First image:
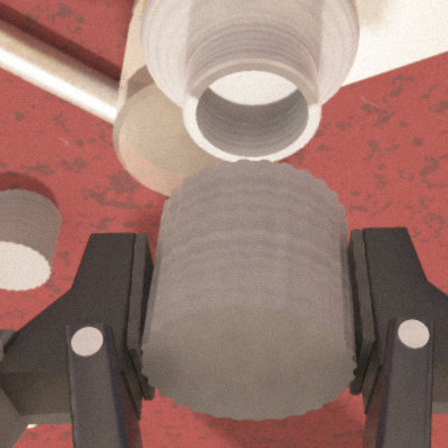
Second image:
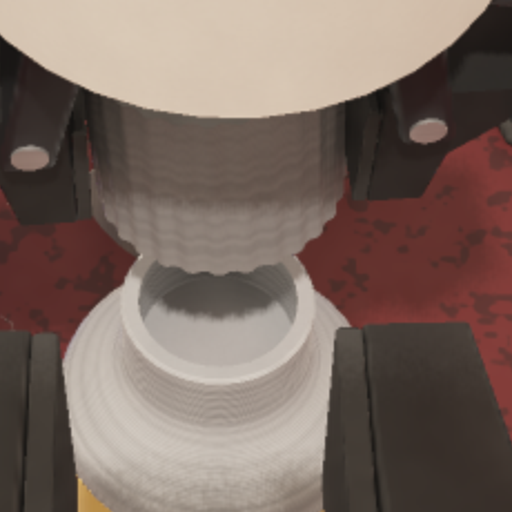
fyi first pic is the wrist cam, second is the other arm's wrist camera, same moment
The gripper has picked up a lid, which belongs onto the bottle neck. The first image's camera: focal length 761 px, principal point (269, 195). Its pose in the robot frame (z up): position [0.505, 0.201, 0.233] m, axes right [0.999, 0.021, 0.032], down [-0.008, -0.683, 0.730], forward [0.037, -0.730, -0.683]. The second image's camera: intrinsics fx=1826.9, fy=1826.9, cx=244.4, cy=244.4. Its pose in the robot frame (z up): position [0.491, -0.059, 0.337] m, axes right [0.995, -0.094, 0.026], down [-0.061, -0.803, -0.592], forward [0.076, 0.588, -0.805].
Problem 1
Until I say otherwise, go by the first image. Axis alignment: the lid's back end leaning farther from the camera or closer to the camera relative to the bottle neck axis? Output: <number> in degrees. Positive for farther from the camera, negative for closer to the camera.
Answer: -1
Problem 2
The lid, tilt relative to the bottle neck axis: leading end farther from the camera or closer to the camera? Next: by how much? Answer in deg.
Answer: farther, 1 deg
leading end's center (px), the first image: (254, 225)
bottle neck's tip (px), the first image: (252, 116)
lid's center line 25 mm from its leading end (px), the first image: (249, 342)
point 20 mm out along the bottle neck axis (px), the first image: (254, 184)
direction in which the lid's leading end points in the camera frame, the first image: [0.02, -0.72, 0.69]
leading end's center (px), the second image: (221, 173)
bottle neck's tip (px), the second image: (218, 299)
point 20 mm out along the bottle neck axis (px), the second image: (220, 218)
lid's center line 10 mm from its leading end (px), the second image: (217, 126)
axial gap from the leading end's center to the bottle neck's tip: 30.3 mm
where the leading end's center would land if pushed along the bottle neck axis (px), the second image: (218, 300)
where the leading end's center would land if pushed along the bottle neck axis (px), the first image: (252, 116)
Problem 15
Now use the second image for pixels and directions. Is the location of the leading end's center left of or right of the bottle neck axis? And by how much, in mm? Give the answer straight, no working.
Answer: 0.0 mm
